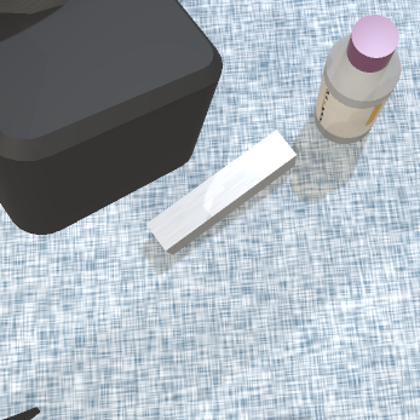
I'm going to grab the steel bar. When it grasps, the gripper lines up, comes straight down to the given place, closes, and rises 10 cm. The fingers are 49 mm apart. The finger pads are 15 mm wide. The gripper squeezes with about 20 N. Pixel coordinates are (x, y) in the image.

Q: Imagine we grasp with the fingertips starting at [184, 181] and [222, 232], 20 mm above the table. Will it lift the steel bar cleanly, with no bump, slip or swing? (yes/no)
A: yes
